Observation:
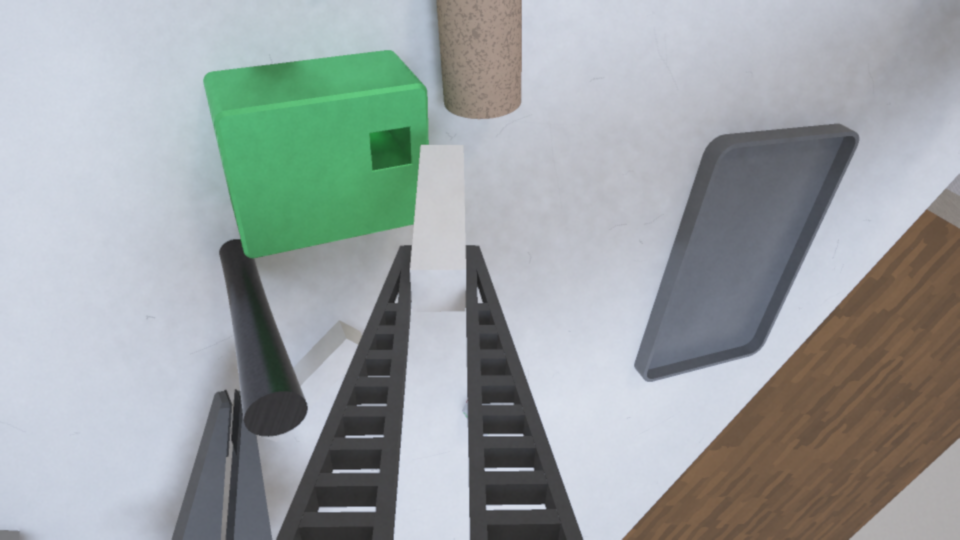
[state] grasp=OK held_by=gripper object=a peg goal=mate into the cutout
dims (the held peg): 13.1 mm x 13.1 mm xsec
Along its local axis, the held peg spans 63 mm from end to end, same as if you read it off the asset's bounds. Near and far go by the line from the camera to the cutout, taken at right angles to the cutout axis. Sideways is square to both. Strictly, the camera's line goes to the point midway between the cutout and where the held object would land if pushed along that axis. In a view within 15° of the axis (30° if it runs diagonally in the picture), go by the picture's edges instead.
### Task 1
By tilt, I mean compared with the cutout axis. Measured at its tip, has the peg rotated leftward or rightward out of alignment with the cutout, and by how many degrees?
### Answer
Rightward, 19°
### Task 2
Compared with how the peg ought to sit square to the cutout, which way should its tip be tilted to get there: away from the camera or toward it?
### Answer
Toward it
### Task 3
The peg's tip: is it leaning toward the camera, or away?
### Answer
away
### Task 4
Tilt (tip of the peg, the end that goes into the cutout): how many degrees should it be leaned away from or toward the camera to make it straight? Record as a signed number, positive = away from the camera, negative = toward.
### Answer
-11°
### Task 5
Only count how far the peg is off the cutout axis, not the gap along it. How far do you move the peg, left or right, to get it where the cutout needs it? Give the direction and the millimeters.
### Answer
10.5 mm left
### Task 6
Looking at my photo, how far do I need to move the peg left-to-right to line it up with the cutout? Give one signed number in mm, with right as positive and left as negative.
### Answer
-10.5 mm
